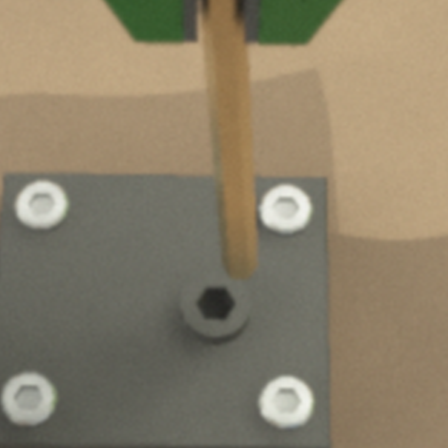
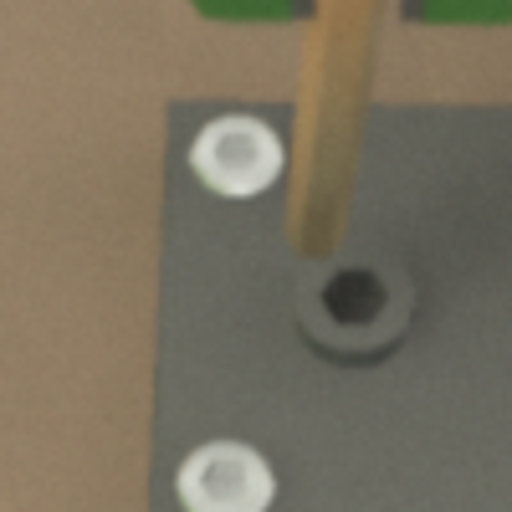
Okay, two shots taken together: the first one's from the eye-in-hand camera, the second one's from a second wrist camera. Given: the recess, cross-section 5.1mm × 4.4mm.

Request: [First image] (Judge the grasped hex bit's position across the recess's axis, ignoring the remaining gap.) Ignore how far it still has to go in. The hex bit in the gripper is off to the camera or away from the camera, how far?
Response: Away from the camera, 1 mm.
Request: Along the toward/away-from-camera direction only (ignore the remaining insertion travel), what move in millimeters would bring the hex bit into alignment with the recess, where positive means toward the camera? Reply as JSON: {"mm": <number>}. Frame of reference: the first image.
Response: {"mm": 1}
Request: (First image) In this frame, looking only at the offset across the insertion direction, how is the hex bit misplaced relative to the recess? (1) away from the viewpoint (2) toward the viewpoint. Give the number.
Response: 1
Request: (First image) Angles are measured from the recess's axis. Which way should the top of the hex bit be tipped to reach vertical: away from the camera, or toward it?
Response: toward
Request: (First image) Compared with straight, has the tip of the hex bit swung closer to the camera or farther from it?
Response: closer
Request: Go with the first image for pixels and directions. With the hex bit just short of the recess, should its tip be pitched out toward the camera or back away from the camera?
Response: Back away from the camera
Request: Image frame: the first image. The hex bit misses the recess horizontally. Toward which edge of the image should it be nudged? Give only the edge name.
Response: left
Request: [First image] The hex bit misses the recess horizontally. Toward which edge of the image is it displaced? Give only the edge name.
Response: right
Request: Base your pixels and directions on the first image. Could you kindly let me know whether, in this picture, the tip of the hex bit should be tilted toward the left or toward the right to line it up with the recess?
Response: The tip should be tilted toward the left.
